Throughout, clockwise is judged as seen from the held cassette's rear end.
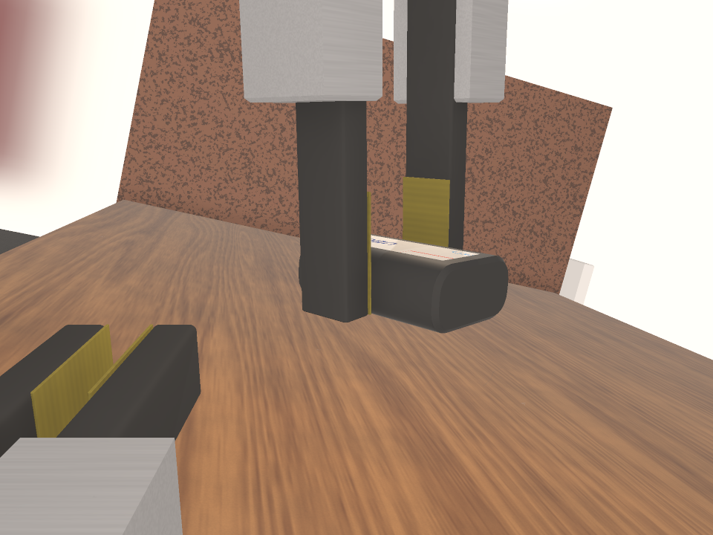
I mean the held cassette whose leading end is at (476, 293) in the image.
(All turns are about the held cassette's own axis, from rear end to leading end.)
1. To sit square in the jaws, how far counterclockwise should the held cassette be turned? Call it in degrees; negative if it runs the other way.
-4
